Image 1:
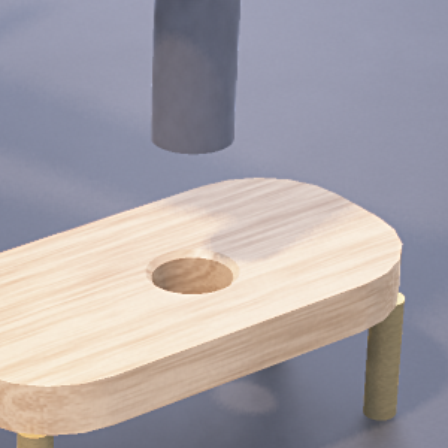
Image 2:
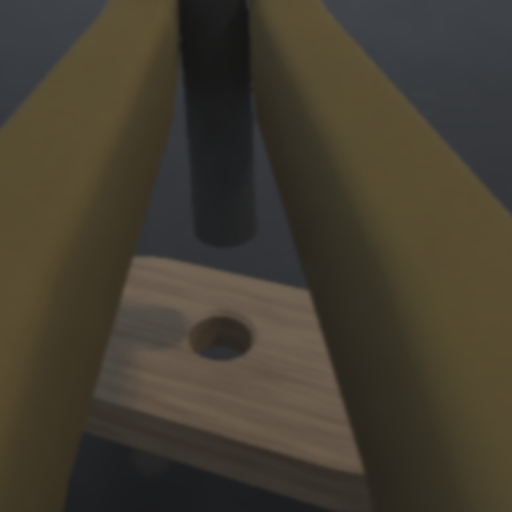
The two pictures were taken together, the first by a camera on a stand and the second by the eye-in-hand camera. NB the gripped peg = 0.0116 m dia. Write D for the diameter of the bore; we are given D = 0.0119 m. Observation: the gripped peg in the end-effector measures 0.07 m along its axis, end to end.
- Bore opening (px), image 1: (192, 271)
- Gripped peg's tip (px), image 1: (192, 137)
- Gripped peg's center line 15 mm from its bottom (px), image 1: (196, 34)
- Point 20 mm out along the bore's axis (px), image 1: (193, 146)
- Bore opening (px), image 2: (220, 333)
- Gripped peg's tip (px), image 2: (225, 228)
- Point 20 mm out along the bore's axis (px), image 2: (219, 238)
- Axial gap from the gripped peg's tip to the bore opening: 21.8 mm
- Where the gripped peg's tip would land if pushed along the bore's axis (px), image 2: (225, 332)
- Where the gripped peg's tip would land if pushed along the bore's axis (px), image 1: (190, 275)

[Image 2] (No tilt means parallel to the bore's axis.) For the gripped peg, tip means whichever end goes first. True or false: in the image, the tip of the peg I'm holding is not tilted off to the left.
True

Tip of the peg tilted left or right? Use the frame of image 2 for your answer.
Right

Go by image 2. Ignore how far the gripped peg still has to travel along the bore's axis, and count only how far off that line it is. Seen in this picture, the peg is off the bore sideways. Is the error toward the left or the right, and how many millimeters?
Toward the right, 1.0 mm
